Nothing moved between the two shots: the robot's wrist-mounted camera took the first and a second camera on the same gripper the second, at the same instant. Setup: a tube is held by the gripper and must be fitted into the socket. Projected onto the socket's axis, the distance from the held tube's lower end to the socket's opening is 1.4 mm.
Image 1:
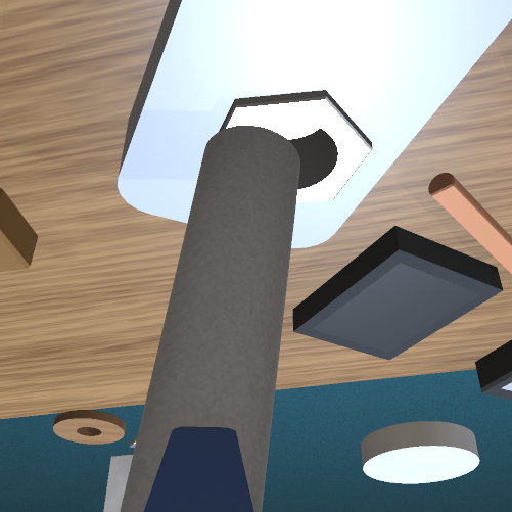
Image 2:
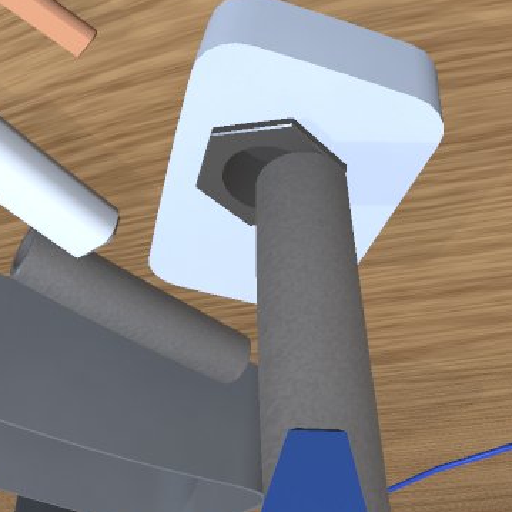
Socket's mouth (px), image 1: x=288, y=157
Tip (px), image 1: x=252, y=160
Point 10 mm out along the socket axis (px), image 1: x=289, y=192
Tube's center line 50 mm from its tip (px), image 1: x=215, y=374
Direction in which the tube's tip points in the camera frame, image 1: [0.11, -0.80, 0.60]
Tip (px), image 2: x=301, y=185
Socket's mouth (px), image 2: x=268, y=180
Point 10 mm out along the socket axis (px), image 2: x=263, y=213
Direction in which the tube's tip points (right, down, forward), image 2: [-0.12, -0.78, 0.62]
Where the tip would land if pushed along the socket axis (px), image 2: x=302, y=181
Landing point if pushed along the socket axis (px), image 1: x=252, y=156
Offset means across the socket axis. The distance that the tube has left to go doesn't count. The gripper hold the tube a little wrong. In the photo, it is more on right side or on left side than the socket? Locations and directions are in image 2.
Right side
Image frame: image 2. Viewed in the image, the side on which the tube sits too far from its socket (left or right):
Right
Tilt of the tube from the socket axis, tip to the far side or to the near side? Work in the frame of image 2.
Far side
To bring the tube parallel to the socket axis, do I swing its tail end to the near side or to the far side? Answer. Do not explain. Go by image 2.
Far side
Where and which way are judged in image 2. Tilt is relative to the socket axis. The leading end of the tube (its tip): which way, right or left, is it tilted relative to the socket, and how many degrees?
Left, 6°
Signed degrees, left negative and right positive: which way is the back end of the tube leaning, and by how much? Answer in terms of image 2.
+6°
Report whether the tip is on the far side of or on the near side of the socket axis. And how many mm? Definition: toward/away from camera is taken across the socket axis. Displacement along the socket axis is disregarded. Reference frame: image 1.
Near side, 0.6 mm
